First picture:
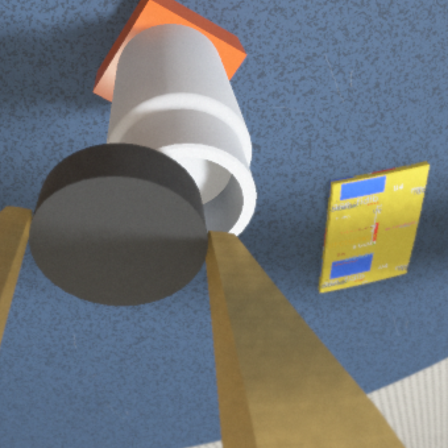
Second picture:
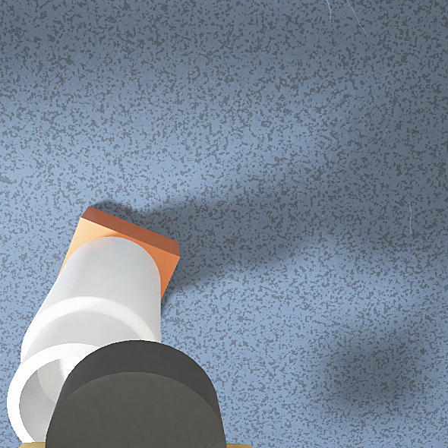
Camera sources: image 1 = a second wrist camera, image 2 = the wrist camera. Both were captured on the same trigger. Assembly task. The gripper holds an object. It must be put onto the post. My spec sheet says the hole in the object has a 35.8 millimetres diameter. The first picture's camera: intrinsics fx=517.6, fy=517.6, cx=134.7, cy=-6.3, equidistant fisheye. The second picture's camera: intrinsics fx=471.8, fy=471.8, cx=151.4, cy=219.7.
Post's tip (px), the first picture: (184, 206)
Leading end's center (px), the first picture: (120, 211)
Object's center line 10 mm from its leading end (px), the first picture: (118, 238)
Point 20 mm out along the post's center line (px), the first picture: (190, 262)
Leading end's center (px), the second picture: (138, 412)
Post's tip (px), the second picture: (77, 409)
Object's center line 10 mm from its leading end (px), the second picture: (136, 441)
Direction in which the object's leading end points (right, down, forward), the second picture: [0.02, -0.24, 0.97]
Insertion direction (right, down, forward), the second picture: [0.02, -0.24, 0.97]
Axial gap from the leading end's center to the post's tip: 0.003 m
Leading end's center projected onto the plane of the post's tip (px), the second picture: (139, 405)
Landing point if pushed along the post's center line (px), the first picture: (120, 204)

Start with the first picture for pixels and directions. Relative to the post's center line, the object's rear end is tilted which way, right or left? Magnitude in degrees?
0°

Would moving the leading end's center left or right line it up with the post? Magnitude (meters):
Right, 0.015 m

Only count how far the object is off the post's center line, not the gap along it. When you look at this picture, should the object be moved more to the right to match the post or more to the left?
right

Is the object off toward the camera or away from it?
toward

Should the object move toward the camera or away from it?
away
